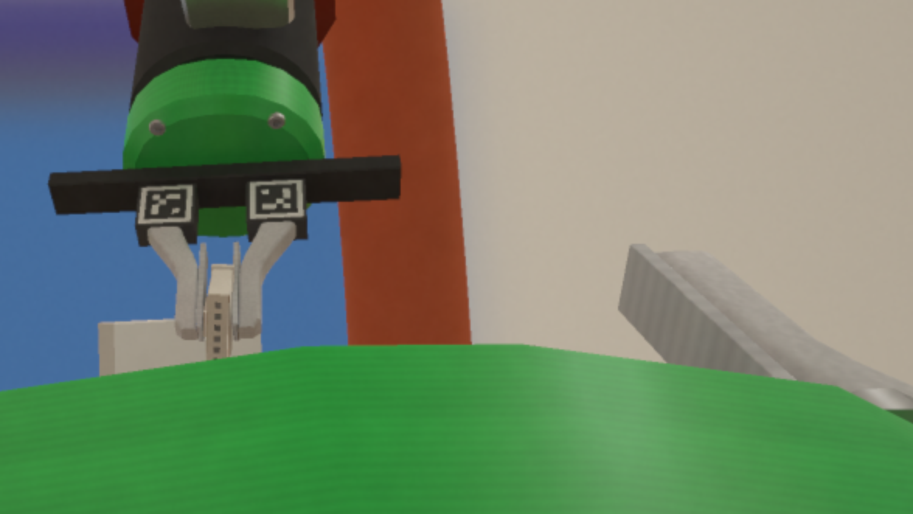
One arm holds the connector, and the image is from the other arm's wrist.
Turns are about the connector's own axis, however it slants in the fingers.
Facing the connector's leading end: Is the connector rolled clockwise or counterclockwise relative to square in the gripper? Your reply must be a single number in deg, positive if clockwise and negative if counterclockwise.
5

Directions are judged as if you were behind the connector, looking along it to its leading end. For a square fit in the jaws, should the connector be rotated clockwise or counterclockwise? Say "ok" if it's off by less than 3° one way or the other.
clockwise

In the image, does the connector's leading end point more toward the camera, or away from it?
toward
